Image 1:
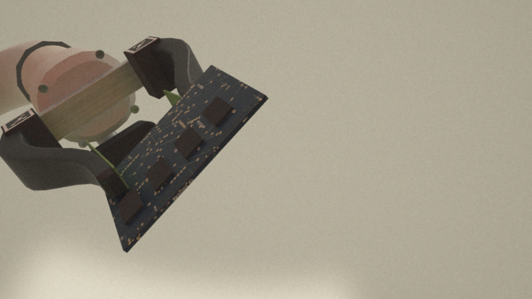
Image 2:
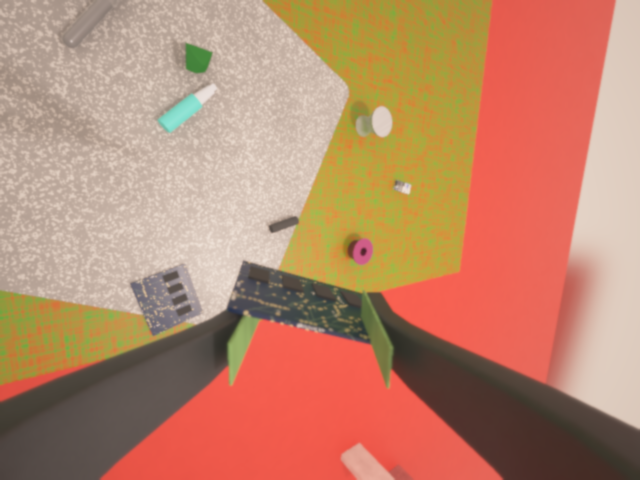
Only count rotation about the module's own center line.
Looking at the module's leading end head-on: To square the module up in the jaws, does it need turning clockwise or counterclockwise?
clockwise
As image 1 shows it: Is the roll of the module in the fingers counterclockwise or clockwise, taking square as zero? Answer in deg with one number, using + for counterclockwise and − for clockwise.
17
